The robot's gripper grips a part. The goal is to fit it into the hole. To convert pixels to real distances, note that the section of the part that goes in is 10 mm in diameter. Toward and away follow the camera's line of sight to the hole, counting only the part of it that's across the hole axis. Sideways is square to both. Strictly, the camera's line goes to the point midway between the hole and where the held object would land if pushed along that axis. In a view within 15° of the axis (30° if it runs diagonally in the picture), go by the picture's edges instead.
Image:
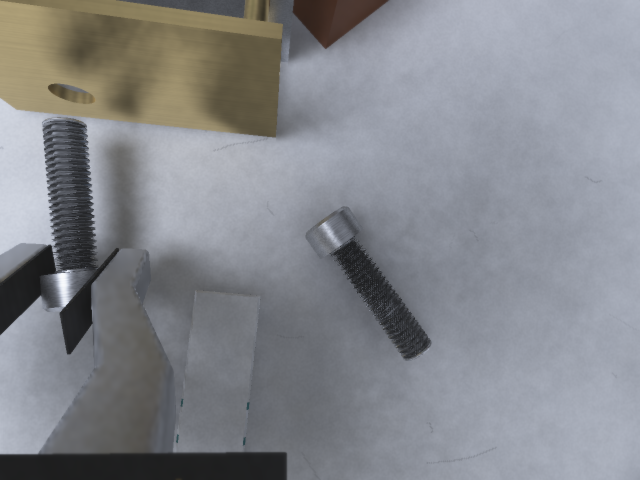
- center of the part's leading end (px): (64, 123)
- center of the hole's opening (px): (72, 94)
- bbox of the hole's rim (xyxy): [47, 83, 95, 103]
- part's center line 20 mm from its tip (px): (71, 201)
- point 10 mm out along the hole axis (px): (66, 131)
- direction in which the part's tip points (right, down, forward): [-0.11, -0.99, 0.04]
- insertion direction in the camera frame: [0.06, -0.99, 0.13]
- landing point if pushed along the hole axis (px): (69, 93)
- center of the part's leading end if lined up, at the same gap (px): (67, 124)
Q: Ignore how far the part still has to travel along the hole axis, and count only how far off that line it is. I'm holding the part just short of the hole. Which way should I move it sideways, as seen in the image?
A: Right.
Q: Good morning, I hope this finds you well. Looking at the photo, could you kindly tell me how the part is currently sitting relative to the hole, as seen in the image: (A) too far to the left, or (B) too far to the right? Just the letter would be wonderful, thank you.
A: A
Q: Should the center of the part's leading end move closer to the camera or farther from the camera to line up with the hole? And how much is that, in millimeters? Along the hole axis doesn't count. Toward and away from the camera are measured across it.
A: 0.2 mm farther
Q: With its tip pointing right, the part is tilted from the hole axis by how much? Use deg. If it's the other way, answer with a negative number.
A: -11
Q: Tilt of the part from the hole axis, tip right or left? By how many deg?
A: 11° left
